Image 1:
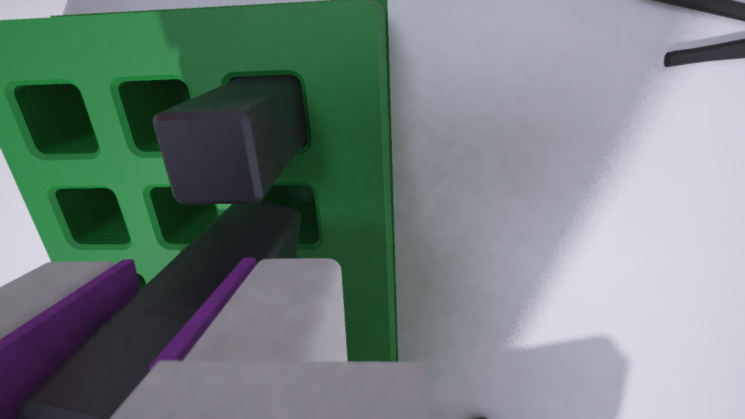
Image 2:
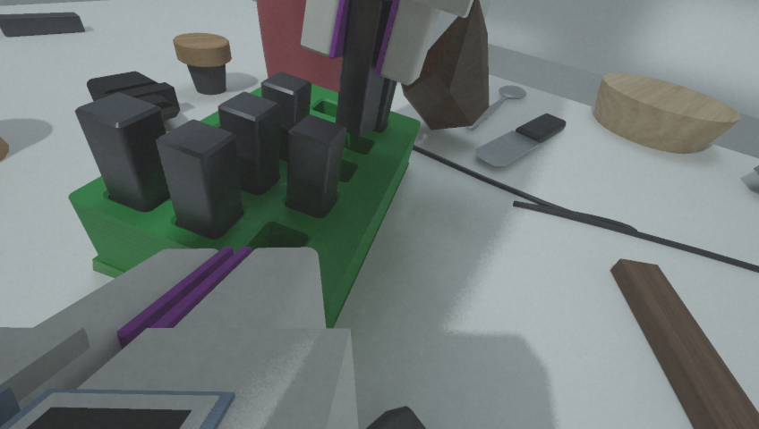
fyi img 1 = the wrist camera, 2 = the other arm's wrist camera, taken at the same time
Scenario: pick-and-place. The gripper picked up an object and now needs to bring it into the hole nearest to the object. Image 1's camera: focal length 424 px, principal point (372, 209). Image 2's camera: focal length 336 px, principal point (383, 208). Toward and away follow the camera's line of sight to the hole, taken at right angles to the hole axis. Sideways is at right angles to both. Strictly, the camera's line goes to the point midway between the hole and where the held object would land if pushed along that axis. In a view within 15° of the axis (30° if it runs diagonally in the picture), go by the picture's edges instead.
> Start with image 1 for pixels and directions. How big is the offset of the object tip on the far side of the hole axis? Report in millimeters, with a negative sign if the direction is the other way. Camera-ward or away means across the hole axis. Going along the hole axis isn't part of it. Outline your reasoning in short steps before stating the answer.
Image 1: tip at (267, 231), hole at (283, 217)
Image 2: tip at (355, 128), hole at (356, 141)
Let g be the gap along the axis, d the offset away from image 1's camera, and s the offset to the right in image 1
s ≈ -1.5 mm
In image 1 it looks 4.5 mm out along the axis: 0.52 g + 0.85 d + 0.01 s = 4.5
In image 2 it looks 6.1 mm out along the axis: 0.86 g - 0.33 d - 0.39 s = 6.1
Solving: g = 6.8 mm, d = 1.1 mm
Answer: +1.1
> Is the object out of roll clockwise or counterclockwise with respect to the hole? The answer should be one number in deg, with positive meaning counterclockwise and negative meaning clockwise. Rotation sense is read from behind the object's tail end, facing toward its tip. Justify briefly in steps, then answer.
Across its tip, its midline runs from (240, 224) to (295, 237)
Matched to the hole, that would run from (240, 230) to (295, 231)
So it's rolled about 14° clockwise
Answer: -14
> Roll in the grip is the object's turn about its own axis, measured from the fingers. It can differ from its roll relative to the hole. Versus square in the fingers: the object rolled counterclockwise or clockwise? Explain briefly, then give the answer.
Across its tip, its midline runs from (240, 224) to (295, 237)
Square in the fingers, that would run from (240, 230) to (295, 231)
So it's rolled about 14° clockwise
Answer: Clockwise
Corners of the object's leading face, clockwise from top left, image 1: (241, 199), (298, 212), (292, 261), (238, 248)
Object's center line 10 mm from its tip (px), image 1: (251, 252)
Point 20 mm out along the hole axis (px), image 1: (257, 261)
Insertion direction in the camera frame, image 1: [0.08, -0.44, 0.90]
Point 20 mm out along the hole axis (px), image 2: (363, 104)
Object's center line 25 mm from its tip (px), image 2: (362, 77)
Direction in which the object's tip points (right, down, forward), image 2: [-0.19, 0.77, 0.61]
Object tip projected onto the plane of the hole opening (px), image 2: (352, 140)
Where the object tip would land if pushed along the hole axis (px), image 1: (275, 217)
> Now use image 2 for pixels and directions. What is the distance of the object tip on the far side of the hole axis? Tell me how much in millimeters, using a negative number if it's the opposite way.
+0.4
